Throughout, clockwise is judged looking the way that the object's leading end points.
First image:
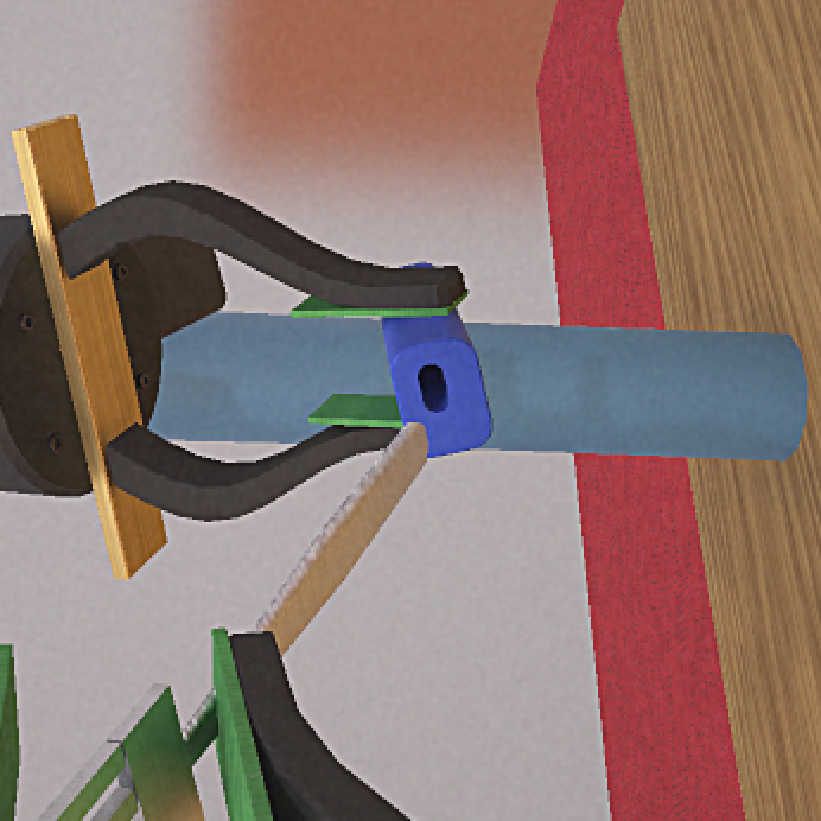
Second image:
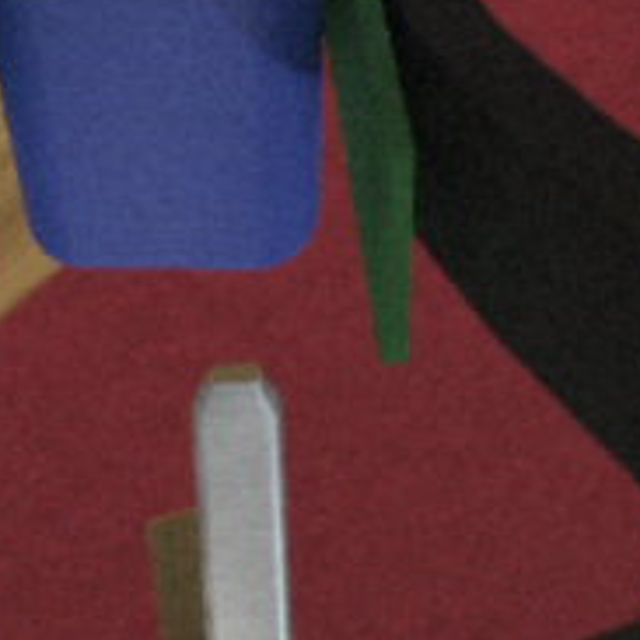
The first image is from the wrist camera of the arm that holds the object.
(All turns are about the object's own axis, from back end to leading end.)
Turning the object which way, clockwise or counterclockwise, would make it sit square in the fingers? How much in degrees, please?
14° clockwise
